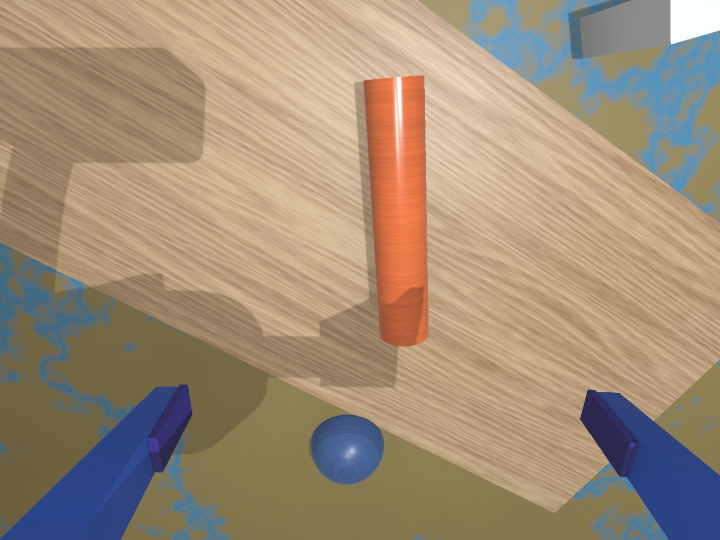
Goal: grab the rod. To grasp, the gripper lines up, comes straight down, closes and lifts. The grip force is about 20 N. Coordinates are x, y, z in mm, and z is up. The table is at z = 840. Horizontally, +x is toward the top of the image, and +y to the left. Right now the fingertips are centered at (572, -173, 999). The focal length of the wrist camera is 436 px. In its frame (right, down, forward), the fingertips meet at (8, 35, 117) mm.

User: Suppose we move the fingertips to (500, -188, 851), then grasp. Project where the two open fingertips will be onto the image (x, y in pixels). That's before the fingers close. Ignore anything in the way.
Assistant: (312, 340) and (474, 343)

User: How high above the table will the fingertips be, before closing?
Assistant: 11 mm

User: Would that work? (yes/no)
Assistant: no
